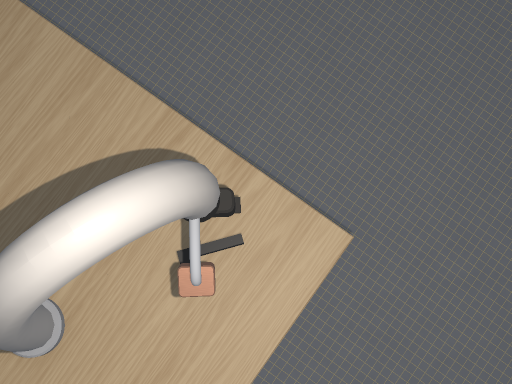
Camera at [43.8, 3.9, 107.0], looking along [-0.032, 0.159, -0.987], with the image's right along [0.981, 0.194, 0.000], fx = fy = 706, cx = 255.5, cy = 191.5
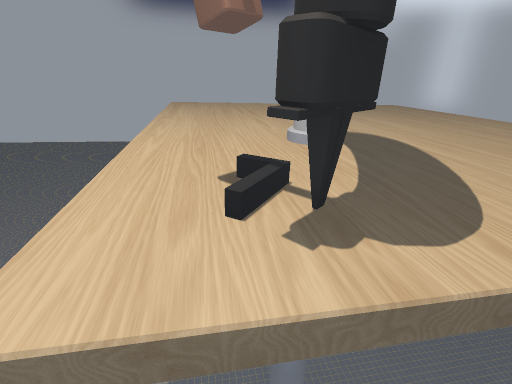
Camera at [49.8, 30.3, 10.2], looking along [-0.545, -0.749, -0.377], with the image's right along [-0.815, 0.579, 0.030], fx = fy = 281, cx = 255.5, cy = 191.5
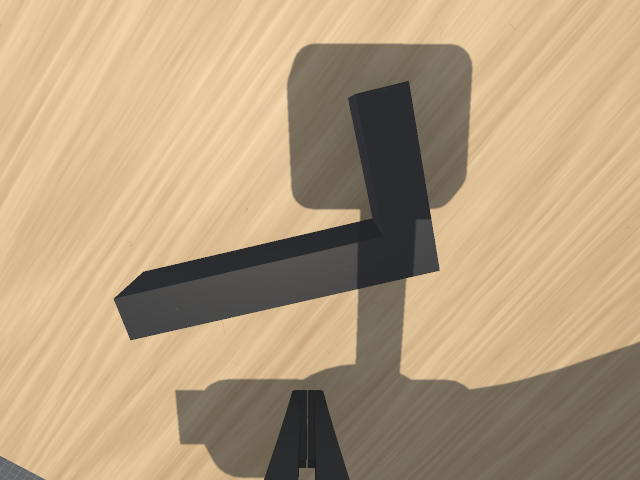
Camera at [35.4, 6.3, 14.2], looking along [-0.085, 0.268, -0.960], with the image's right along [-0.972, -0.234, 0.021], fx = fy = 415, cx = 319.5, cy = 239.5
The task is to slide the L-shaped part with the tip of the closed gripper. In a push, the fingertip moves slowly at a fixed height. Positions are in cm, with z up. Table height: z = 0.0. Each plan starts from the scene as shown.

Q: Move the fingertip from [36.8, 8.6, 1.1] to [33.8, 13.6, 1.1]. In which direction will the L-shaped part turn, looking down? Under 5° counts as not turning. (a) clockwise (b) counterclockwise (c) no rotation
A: b

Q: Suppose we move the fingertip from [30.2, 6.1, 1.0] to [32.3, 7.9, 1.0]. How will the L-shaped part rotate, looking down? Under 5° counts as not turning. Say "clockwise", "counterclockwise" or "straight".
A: straight

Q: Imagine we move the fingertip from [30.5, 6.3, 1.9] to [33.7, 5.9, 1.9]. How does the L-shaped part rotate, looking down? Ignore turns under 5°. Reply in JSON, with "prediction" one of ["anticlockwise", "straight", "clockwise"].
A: {"prediction": "anticlockwise"}

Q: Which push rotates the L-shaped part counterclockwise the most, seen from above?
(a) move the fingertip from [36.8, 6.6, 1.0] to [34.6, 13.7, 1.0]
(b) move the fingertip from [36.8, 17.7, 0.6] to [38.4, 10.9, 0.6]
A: (a)

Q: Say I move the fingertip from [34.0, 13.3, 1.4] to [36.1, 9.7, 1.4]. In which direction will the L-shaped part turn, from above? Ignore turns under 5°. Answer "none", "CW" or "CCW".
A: CW

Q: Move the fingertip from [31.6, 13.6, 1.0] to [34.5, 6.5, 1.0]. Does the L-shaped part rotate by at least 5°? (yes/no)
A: yes

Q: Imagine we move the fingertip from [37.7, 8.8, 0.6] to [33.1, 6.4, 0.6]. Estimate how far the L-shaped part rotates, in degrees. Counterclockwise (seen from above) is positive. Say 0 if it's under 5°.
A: -12

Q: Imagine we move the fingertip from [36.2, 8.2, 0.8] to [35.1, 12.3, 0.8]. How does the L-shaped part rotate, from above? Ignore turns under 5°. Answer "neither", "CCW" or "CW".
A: CCW

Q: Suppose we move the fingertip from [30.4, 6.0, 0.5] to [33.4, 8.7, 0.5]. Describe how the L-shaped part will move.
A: It slides along with almost no turn.

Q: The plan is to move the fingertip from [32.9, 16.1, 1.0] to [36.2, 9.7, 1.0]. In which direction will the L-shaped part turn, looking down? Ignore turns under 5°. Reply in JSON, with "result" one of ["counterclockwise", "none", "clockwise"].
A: {"result": "clockwise"}

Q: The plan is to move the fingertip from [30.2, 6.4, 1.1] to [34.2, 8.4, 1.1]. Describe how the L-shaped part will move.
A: It slides, and turns counterclockwise by about 10° (seen from above).
